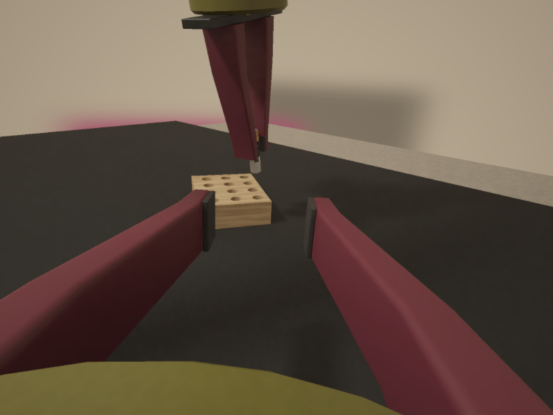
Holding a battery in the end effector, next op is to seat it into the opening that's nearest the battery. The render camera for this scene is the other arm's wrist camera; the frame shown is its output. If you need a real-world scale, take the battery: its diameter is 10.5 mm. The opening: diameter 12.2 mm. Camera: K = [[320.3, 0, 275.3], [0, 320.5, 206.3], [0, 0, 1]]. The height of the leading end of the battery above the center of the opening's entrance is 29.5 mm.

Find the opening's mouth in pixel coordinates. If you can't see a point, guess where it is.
x=257, y=197
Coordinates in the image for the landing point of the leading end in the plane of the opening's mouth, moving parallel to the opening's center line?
x=255, y=197
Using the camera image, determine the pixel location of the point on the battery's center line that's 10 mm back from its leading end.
x=255, y=162
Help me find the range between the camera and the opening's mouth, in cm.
34.4 cm
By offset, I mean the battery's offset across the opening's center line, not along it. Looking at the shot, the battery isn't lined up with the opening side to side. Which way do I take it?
Right
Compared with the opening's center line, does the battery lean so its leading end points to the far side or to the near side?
Far side
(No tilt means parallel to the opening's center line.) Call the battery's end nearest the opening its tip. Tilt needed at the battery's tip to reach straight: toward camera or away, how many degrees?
Toward, 12°
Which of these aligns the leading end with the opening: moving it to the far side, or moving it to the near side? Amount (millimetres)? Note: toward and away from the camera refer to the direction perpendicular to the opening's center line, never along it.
Hard to tell from this view: somewhere between 10.0 mm to the near side and 3.0 mm to the far side. A closer look or another angle would help.
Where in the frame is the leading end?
x=255, y=171
